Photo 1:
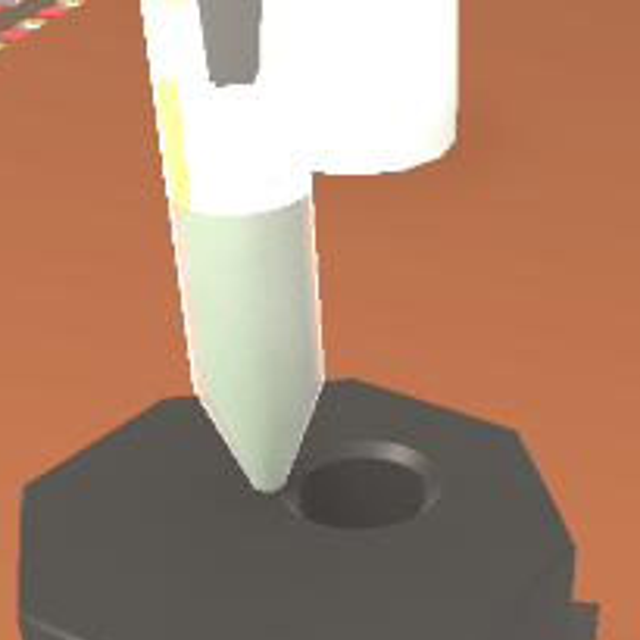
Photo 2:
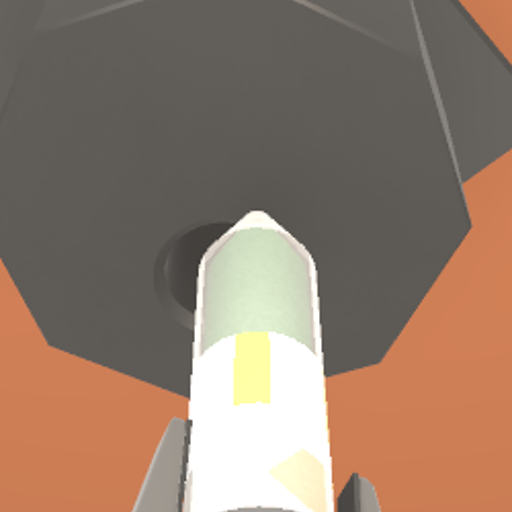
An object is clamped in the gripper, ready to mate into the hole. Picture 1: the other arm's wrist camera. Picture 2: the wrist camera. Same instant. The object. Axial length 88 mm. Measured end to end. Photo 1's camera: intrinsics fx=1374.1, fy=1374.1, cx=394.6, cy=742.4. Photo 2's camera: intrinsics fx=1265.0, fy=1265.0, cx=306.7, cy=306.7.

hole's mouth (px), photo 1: (361, 482)
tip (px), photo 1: (269, 483)
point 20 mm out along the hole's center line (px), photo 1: (356, 360)
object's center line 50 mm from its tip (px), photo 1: (234, 132)
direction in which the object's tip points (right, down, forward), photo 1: [0.03, 0.75, 0.66]
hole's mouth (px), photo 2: (224, 279)
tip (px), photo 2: (257, 222)
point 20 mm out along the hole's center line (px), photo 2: (219, 348)
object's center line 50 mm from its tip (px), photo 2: (258, 416)
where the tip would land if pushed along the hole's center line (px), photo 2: (257, 216)
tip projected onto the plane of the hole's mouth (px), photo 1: (270, 494)
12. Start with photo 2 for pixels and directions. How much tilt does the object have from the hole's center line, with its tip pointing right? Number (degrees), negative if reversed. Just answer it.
-1
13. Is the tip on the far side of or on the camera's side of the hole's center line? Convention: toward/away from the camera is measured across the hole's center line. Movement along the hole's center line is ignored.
camera's side
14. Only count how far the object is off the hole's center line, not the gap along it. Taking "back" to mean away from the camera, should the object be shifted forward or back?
back
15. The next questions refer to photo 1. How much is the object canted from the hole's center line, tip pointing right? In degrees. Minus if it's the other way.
0
